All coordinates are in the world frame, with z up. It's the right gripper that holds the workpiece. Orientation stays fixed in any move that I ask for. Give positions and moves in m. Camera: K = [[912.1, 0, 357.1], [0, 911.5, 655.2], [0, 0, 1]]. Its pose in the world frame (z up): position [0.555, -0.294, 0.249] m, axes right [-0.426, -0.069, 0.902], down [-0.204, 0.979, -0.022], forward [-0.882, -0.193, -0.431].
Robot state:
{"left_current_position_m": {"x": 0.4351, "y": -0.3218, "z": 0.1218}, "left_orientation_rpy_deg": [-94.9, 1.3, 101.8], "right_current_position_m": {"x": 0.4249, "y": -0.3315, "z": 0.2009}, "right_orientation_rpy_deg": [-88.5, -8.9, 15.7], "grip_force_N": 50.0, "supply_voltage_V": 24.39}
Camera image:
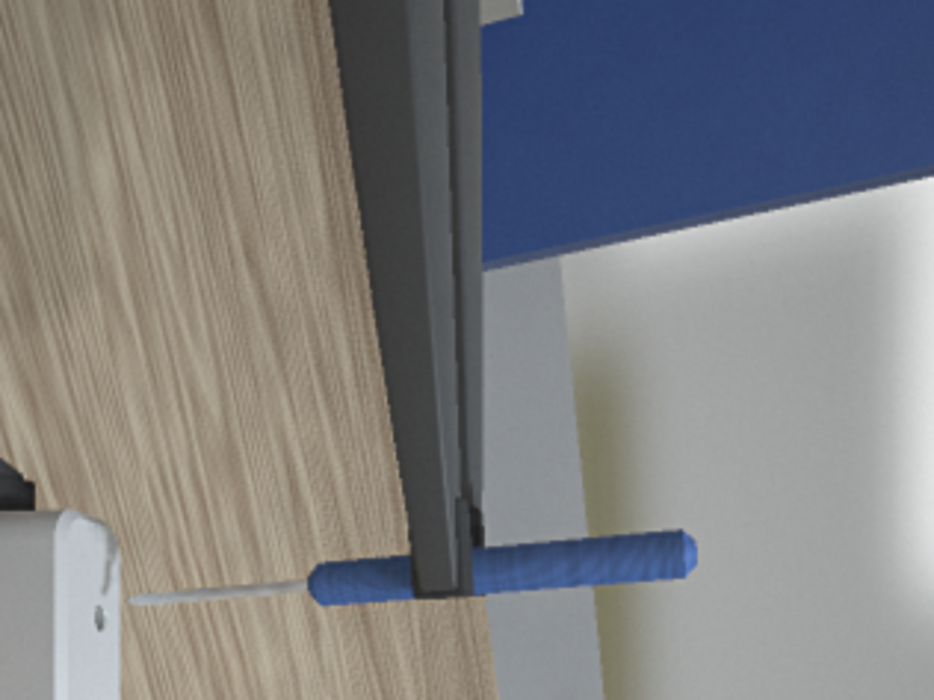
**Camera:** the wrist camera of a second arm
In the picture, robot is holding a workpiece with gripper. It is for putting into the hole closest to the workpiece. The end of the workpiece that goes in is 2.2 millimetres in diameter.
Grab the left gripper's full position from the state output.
{"x": 0.4351, "y": -0.3218, "z": 0.1218}
